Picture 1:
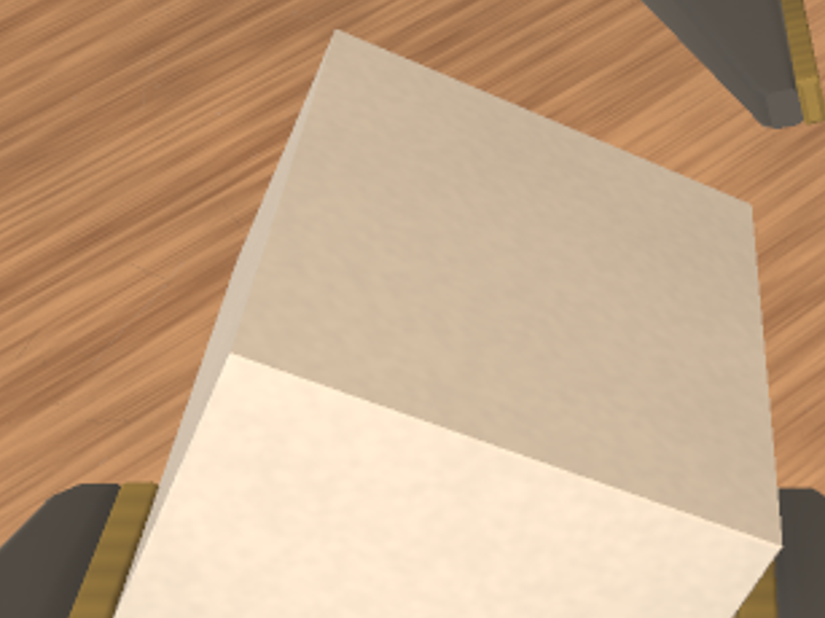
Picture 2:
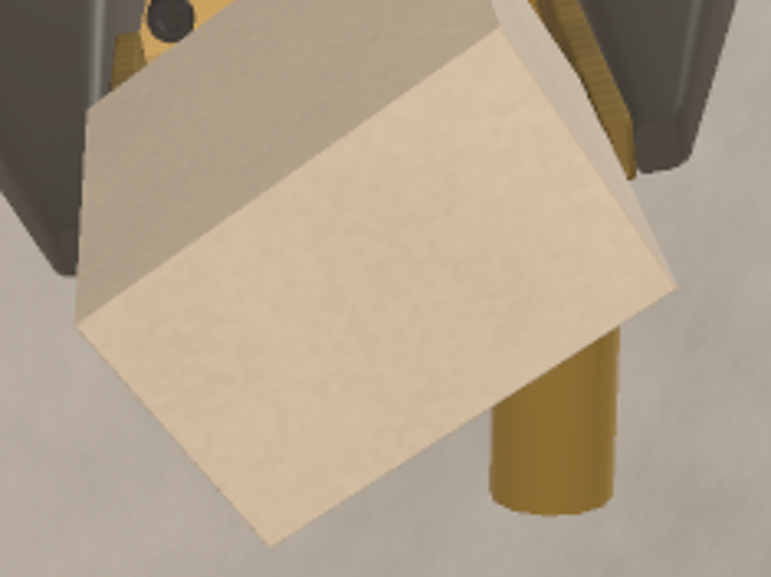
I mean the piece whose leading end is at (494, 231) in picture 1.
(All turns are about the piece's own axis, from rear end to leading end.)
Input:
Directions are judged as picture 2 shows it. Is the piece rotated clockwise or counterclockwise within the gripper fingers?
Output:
counterclockwise
